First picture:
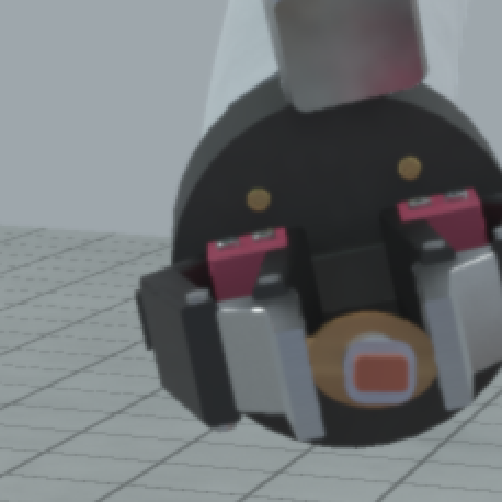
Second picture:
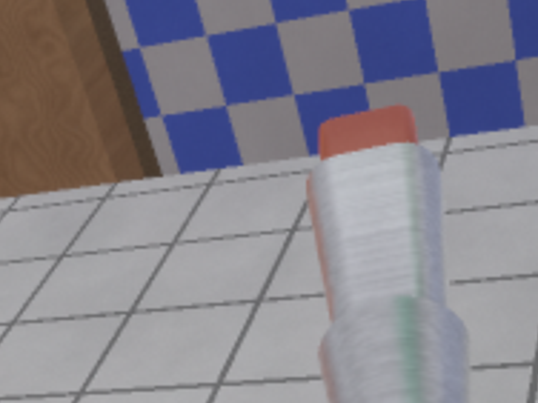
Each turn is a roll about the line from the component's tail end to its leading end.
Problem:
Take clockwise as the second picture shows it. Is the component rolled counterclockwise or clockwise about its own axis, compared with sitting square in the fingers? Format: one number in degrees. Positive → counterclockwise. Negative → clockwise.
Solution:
12.3

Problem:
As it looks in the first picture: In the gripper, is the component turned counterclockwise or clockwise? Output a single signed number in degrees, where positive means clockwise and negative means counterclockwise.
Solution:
12.3
